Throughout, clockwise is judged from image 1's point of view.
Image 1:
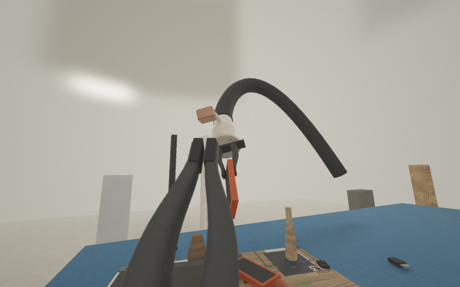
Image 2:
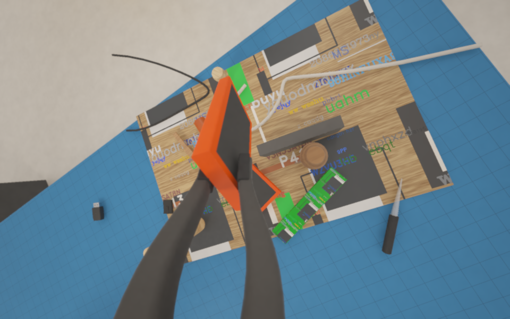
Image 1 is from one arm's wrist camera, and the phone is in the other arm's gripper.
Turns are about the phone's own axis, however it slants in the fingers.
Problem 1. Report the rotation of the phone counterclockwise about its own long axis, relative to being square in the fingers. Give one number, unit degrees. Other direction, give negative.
-21
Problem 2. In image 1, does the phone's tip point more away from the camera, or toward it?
toward
